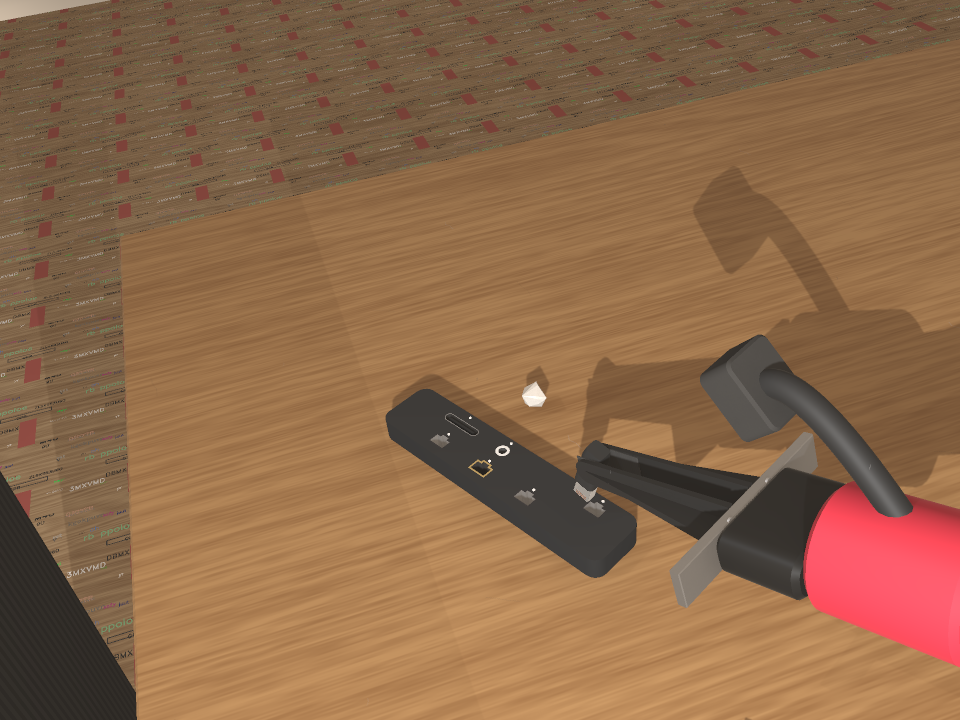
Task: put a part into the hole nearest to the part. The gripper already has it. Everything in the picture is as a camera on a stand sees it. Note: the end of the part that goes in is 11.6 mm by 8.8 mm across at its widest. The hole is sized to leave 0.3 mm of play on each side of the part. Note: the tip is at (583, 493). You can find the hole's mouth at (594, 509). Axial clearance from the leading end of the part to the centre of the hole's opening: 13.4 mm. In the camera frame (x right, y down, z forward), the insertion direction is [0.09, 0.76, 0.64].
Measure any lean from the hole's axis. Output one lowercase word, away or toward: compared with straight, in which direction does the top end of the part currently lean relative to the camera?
toward

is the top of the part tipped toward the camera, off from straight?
yes

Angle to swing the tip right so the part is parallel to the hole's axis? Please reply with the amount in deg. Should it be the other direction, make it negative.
+11

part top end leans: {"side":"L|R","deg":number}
{"side":"R","deg":11}

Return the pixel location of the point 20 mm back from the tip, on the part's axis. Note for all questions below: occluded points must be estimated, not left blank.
(589, 476)

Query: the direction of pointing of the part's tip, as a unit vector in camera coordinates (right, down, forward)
[-0.09, 0.63, 0.77]

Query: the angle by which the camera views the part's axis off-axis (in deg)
33

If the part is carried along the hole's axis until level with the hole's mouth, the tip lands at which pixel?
(584, 507)

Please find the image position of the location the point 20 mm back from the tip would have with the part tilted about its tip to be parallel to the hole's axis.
(583, 471)
